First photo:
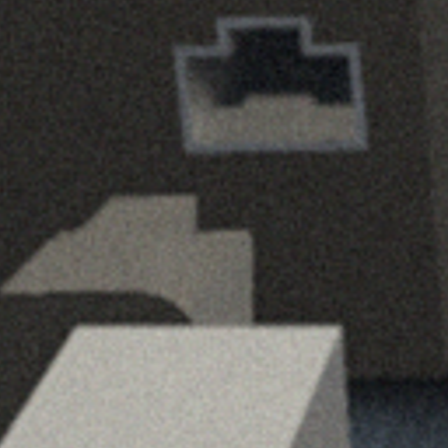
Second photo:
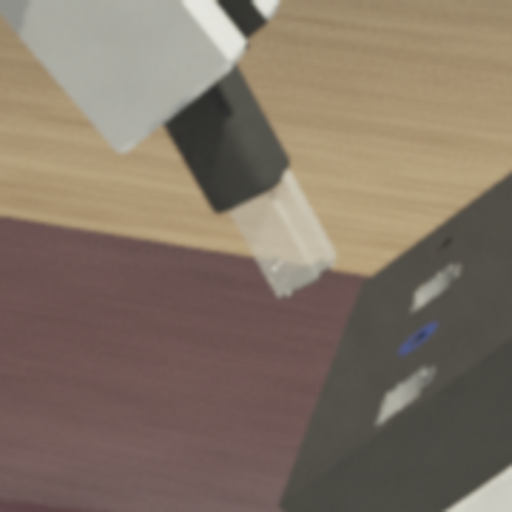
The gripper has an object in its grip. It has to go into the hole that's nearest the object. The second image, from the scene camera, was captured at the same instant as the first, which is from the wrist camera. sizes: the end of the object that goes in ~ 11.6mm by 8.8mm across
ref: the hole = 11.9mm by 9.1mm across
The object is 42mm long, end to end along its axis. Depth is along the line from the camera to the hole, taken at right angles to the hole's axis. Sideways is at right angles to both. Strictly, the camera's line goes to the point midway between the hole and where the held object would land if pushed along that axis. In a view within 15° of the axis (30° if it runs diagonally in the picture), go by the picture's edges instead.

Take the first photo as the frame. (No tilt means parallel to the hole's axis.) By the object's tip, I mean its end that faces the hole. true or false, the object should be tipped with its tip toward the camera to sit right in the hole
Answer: true
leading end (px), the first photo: (157, 283)
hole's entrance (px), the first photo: (271, 98)
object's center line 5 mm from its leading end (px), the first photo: (129, 317)
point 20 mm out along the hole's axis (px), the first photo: (179, 251)
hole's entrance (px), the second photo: (401, 395)
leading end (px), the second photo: (303, 276)
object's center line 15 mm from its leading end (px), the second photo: (253, 188)
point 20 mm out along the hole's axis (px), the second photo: (318, 295)
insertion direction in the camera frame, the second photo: [0.60, 0.71, 0.36]
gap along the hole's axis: 23.6 mm
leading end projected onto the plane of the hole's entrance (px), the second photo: (401, 395)
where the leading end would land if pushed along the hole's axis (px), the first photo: (269, 98)
